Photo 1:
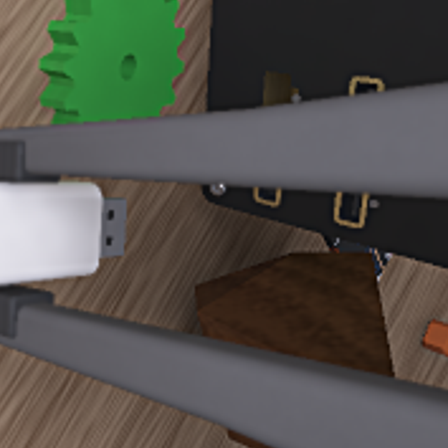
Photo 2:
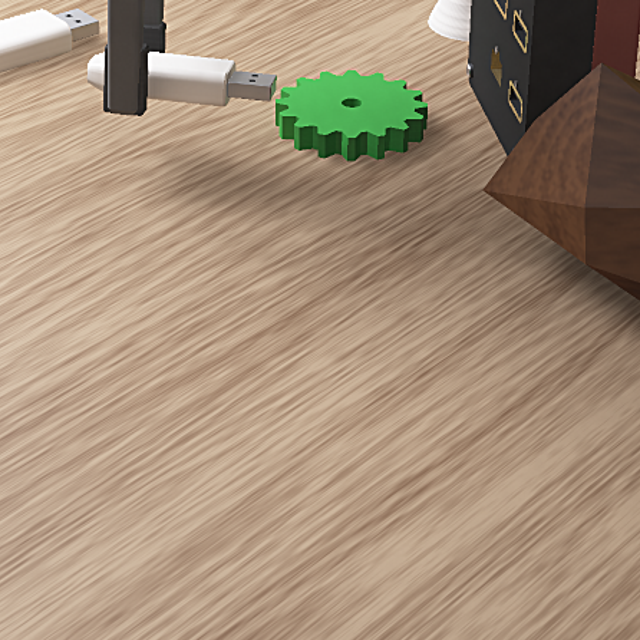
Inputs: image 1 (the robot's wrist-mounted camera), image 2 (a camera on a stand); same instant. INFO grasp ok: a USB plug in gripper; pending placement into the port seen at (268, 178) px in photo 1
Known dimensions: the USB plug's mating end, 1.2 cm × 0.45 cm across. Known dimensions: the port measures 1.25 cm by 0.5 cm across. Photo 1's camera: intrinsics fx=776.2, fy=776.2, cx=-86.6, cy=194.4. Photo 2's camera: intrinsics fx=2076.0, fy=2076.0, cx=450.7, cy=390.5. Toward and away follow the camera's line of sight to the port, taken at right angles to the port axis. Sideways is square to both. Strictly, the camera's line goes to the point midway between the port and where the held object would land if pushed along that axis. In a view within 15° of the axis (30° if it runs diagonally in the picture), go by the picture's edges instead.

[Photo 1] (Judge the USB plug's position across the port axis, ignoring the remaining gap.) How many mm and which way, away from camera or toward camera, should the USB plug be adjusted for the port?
9 mm away from the camera.
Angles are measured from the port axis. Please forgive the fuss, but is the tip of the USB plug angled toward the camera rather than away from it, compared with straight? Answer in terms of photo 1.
No
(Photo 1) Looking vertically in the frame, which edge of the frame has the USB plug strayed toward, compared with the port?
The top edge
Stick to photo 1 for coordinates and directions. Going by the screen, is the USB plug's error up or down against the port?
The error is up on the screen.
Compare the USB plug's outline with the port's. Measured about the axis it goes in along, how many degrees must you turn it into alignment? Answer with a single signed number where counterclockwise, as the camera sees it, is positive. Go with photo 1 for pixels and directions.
-10 degrees
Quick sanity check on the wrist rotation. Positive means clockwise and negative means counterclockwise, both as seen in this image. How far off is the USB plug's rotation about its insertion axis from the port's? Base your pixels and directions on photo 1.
-10°
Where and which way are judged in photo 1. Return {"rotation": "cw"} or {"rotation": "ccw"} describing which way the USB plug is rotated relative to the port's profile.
{"rotation": "ccw"}
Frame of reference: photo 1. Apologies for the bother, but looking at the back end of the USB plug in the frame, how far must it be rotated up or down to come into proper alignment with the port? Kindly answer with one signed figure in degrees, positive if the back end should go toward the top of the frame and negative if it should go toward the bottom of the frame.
-12°
